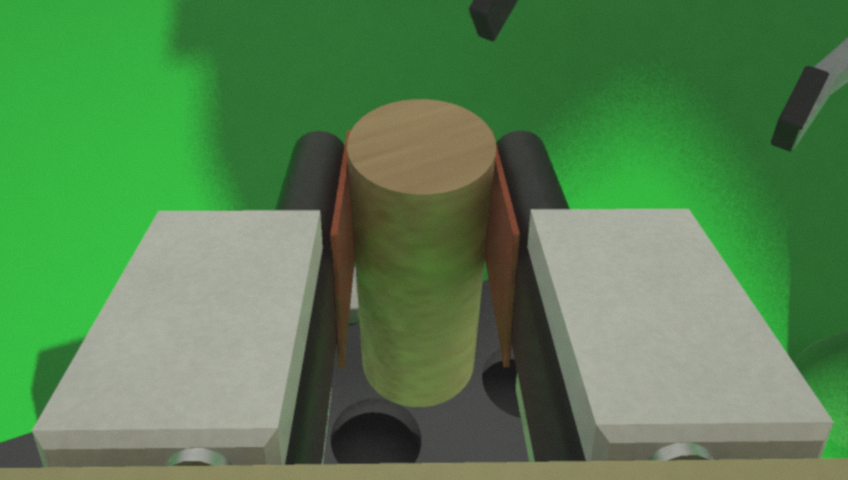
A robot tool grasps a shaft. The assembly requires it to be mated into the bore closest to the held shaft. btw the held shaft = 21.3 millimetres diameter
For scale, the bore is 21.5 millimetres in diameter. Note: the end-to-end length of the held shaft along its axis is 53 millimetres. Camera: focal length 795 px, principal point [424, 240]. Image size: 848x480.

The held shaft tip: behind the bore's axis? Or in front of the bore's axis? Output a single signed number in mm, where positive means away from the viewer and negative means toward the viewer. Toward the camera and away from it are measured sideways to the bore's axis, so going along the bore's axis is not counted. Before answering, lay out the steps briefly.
Bottom at [418, 358], bore at [376, 438]
Gap along the axis ≈ 43.6 mm
Pushed straight in, it lands at [399, 459]
Its miss has a component of 17.0 px toward the viewer
Scale that way ≈ 3.97 px/mm
Offset = 17.0 / 3.97 = 4.3 mm
Answer: -4.3
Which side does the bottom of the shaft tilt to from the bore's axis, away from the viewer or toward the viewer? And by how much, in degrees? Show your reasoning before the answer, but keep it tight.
Bottom at [418, 358]
50 mm back along its center line: [421, 158]
If it were straight, that would be at [454, 172]
The difference has a component of 10.2 px away from the viewer
At about 4.77 px/mm, that's 10.2 / 4.77 = 2.1 mm
Its tail end leans asin(2.1 / 50) = 2° that way, so its bottom points toward the viewer
Answer: 2° toward
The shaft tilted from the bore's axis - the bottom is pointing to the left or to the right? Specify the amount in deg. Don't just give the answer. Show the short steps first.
Bottom at [418, 358]
50 mm back along its center line: [421, 158]
If it were straight, that would be at [454, 172]
The difference has a component of 34.4 px to the left
At about 6.91 px/mm, that's 34.4 / 6.91 = 5.0 mm
Its tail end leans asin(5.0 / 50) = 6° that way, so its bottom points to the right
Answer: 6° right
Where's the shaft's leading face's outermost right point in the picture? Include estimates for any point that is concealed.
[473, 364]
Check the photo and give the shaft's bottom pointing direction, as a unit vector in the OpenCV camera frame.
[-0.01, 0.69, 0.72]
